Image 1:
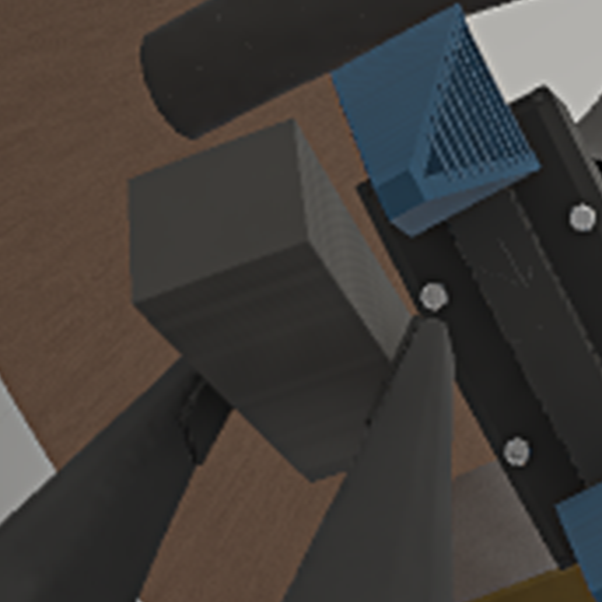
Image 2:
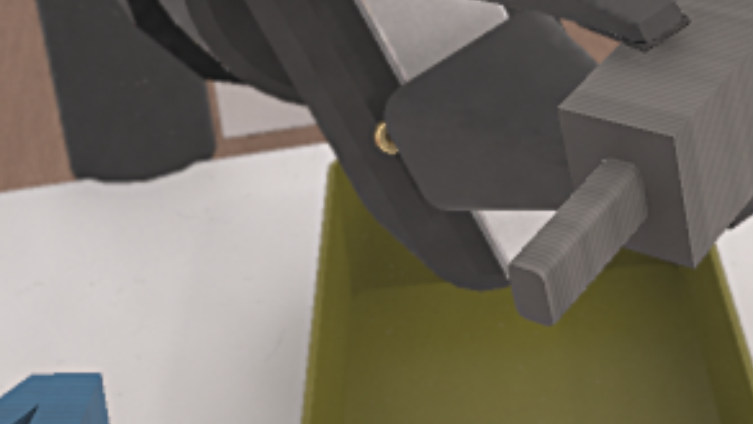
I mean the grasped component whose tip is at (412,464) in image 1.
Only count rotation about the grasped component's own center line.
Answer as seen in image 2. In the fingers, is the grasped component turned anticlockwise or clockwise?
Clockwise
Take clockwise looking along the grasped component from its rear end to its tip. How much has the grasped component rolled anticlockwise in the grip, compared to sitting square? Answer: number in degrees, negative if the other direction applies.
19
